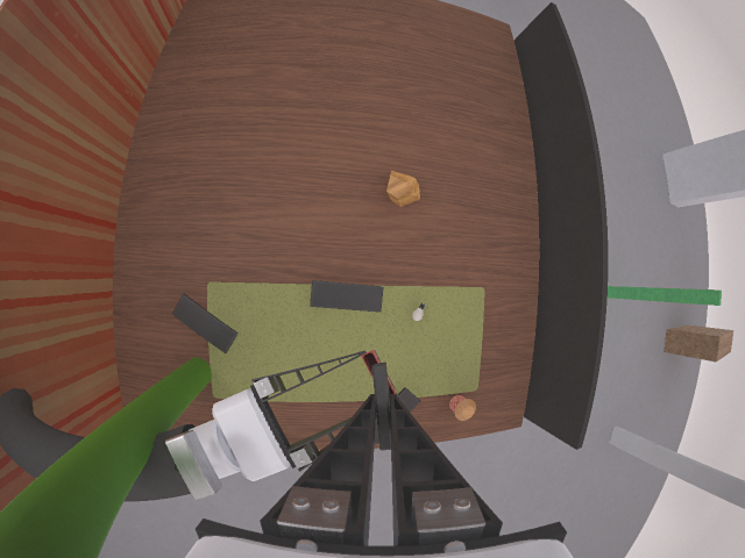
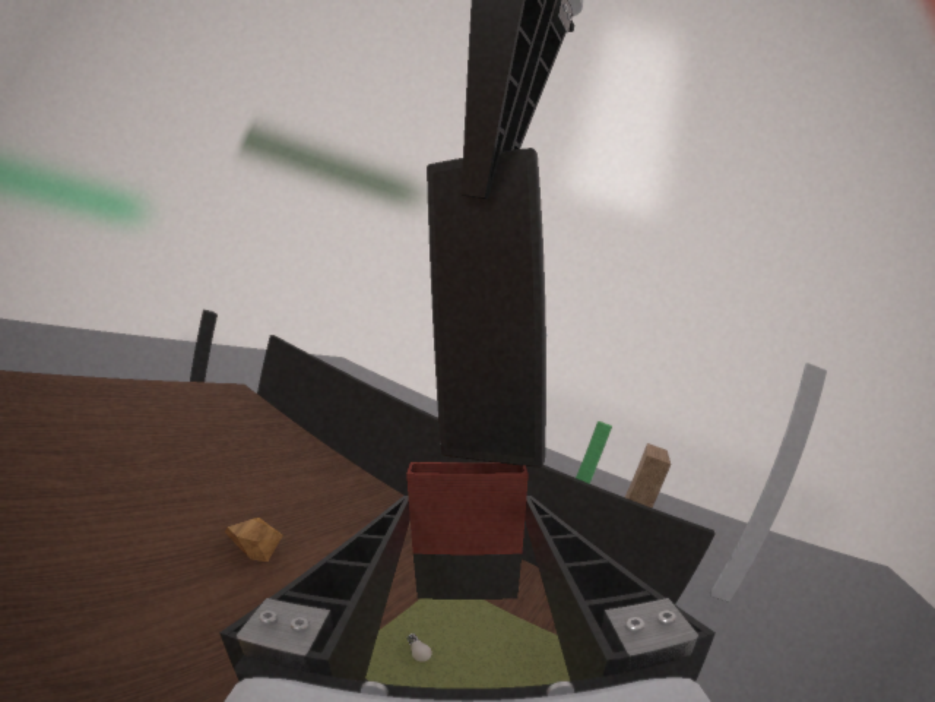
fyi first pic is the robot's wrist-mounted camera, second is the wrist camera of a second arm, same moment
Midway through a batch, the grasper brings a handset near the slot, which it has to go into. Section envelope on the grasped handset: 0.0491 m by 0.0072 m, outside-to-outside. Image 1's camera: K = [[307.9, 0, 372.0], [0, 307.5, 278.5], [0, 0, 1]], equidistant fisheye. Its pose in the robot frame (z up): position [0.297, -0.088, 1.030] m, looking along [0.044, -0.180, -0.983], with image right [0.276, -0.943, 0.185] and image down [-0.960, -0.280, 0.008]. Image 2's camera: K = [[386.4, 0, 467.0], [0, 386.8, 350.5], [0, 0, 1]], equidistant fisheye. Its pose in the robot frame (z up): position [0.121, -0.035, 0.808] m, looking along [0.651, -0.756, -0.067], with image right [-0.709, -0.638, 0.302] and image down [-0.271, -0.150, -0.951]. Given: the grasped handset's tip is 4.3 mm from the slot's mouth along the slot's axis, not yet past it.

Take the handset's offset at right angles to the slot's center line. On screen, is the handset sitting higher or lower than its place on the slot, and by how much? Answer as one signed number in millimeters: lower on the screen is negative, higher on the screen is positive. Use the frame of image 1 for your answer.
-9.6 mm
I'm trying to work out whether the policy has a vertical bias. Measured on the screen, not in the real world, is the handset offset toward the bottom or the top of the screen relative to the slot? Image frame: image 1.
Bottom
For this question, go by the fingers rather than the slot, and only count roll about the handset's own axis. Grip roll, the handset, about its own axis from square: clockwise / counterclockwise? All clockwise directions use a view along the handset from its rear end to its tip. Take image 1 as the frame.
Counterclockwise
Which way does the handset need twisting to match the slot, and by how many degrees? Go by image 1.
Counterclockwise, 22°
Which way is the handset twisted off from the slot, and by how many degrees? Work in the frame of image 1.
Clockwise, 22°
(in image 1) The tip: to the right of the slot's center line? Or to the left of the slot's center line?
Right
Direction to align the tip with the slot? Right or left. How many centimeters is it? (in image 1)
Left, 0.55 cm
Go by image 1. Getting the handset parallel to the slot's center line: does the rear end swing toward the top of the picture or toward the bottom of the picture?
Down
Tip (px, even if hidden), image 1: [384, 387]
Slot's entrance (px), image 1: [379, 377]
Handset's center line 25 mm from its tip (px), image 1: [384, 389]
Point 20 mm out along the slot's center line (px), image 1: [379, 379]
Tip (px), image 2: [491, 459]
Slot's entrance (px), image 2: [467, 468]
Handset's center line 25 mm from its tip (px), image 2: [490, 408]
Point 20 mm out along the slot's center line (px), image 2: [467, 428]
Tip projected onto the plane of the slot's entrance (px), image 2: [491, 468]
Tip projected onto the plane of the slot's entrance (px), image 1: [384, 386]
